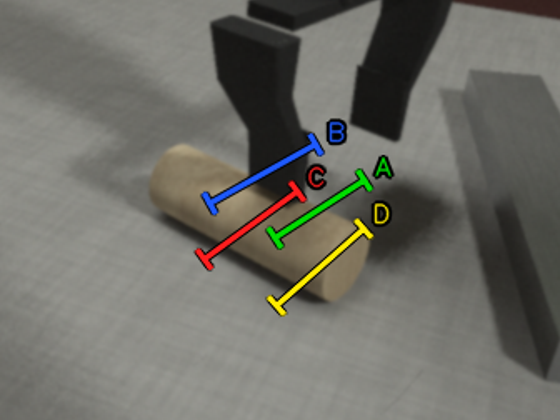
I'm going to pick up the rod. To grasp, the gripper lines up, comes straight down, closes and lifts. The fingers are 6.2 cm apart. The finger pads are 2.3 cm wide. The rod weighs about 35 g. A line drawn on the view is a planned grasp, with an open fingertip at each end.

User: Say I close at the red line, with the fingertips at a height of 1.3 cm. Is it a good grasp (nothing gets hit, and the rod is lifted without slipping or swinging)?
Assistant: Yes.
